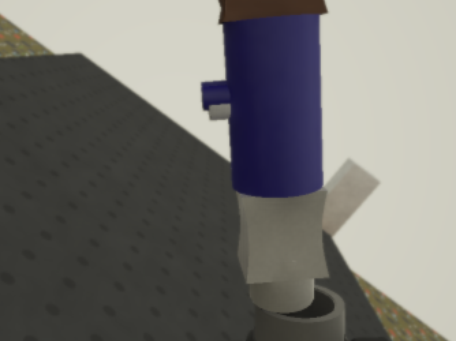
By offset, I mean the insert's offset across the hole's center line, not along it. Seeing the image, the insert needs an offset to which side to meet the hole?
The right

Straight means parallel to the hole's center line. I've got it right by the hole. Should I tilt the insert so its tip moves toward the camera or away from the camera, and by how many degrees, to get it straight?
Tip toward the camera, 4°

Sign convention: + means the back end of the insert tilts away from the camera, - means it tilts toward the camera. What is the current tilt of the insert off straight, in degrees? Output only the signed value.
-4

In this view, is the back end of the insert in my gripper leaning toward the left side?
Yes
